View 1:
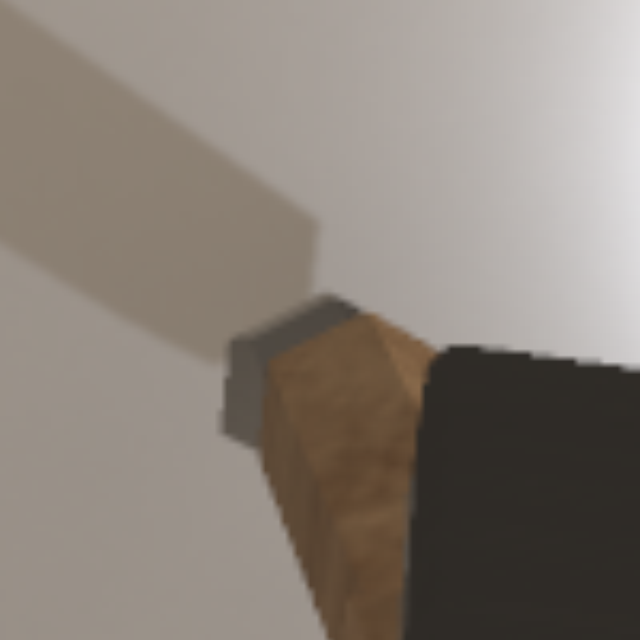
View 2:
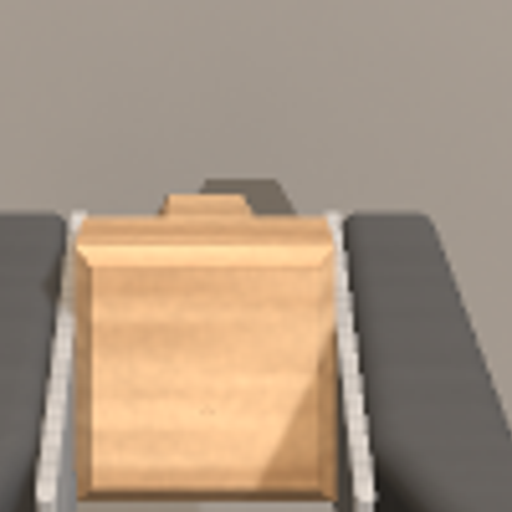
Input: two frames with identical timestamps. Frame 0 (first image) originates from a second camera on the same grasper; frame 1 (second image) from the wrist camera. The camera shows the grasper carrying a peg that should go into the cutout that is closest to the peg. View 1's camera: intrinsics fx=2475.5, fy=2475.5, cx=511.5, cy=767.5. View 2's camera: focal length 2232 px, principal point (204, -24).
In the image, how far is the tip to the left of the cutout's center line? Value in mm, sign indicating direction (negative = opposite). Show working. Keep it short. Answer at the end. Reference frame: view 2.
Tip at (204, 256), cutout at (241, 241)
Gap along the axis ≈ 6.8 mm
Pushed straight in, it lands at (204, 239)
Its miss has a component of 36.6 px to the left
Scale that way ≈ 13.03 px/mm
Offset = 36.6 / 13.03 = 2.8 mm
Final answer: 2.8

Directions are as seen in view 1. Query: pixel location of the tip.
(355, 408)

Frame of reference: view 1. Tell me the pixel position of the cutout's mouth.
(315, 385)

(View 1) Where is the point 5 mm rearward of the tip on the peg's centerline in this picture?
(380, 463)

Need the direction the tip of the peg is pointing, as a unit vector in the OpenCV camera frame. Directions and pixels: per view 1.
[-0.28, -0.63, 0.72]

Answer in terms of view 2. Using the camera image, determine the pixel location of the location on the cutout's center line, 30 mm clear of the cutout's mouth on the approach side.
(249, 329)

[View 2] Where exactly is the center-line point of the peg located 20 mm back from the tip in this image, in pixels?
(204, 316)

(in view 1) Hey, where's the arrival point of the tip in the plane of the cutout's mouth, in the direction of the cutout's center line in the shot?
(324, 337)
